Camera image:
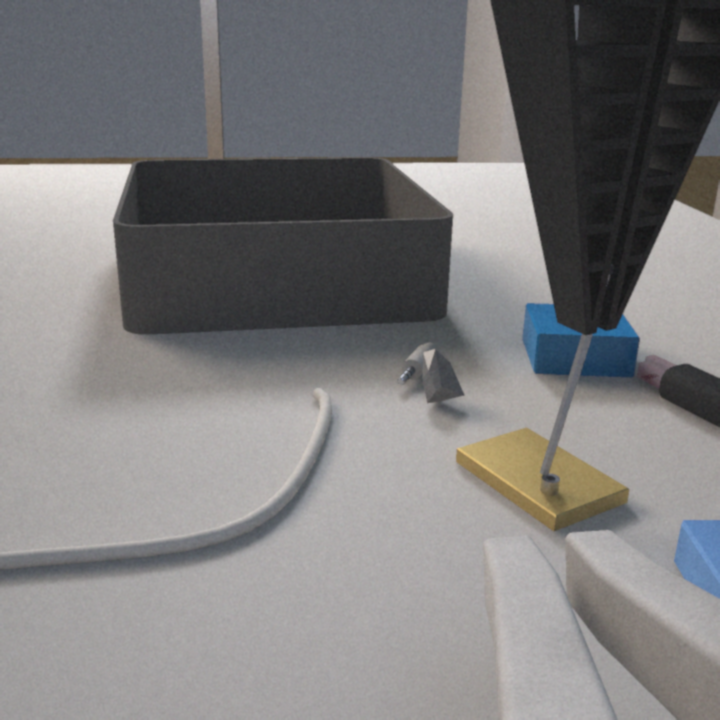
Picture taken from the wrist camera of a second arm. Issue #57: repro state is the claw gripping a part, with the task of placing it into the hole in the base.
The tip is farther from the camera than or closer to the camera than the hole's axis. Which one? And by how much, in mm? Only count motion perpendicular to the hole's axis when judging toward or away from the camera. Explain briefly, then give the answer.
Tip at [544, 473], hole at [550, 478]
Gap along the axis ≈ 0.3 mm
Pushed straight in, it lands at [544, 474]
Its miss has a component of 2.5 px farther from the camera
Scale that way ≈ 1.59 px/mm
Offset = 2.5 / 1.59 = 1.6 mm
Answer: Farther, 1.6 mm
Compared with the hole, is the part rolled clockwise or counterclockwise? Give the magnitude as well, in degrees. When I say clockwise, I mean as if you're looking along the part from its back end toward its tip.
Unclear from this view: somewhere between 18 degrees clockwise and 29 degrees counterclockwise. A closer look or another angle would help.
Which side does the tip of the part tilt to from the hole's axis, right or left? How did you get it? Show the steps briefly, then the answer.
Tip at [544, 473]
30 mm back along its center line: [569, 390]
If it were straight, that would be at [554, 387]
The difference has a component of 15.4 px right
At about 3.41 px/mm, that's 15.4 / 3.41 = 4.5 mm
Its back end leans asin(4.5 / 30) = 9° that way, so its tip points left
Answer: Left
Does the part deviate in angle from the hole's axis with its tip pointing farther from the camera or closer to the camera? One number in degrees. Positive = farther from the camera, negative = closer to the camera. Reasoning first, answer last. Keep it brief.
Tip at [544, 473]
30 mm back along its center line: [569, 390]
If it were straight, that would be at [554, 387]
The difference has a component of 0.3 px closer to the camera
At about 1.35 px/mm, that's 0.3 / 1.35 = 0.2 mm
Its back end leans asin(0.2 / 30) = 0° that way
Answer: 0
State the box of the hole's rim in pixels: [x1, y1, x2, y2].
[545, 475, 555, 480]
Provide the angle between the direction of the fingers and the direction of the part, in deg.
9 degrees
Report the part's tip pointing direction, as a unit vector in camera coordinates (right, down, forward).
[-0.16, 0.89, 0.43]
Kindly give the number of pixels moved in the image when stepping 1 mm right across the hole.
3.3
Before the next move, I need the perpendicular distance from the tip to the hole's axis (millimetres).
2.7 mm
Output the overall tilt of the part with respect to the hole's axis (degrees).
9 degrees
